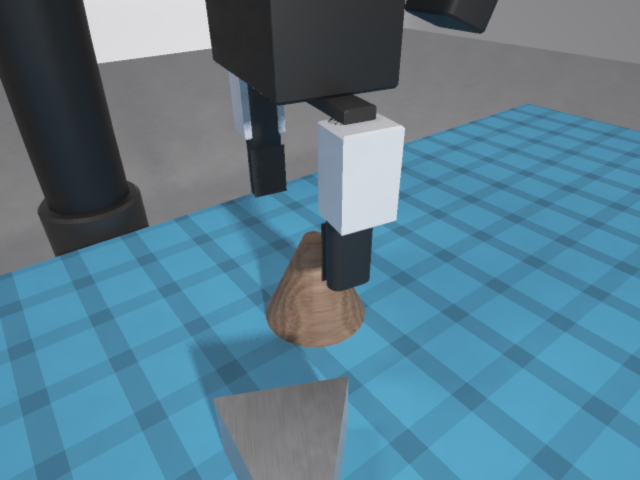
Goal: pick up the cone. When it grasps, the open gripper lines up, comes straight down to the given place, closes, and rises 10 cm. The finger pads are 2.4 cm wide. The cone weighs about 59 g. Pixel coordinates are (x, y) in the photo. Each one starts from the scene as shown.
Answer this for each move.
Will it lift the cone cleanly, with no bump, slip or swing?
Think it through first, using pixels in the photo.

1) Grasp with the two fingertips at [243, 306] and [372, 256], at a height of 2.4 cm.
Way in: clear.
The fingers overlap it by 3.8 cm from their tips.
Width at the pads: 4.7 cm
Once gripped, the pads press on it about 25° from head-on.
Weight: about 59 g
Center of mass: [314, 289], 0.5 cm horizontally from the middle of where it's gripped
The pads can hold that.
Answer: Yes.

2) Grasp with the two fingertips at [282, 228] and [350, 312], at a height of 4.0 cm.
Way in: clear.
The fingers overlap it by 2.2 cm from their tips.
Width at the pads: 3.3 cm
Once gripped, the pads press on it about 25° from head-on.
Weight: about 59 g
Center of mass: [314, 289], 0.1 cm horizontally from the middle of where it's gripped
The pads can hold that.
Answer: Yes.

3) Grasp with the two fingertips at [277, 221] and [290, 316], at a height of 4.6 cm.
Way in: clear.
The fingers overlap it by 1.2 cm from their tips.
They meet a corner or a slope.
That's too steep for friction to hold.
Answer: No.

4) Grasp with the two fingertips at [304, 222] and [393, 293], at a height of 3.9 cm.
Way in: clear.
The fingers overlap it by 1.0 cm from their tips.
They meet a corner or a slope.
That's too steep for friction to hold.
Answer: No.

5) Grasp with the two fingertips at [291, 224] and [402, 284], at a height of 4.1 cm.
Way in: clear.
The fingers overlap it by 1.2 cm from their tips.
They only catch its edge, so the first finger pushes it aside.
Answer: No.

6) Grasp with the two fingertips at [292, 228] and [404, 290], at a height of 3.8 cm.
Way in: clear.
The fingers overlap it by 1.5 cm from their tips.
They meet a corner or a slope.
That's too steep for friction to hold.
Answer: No.
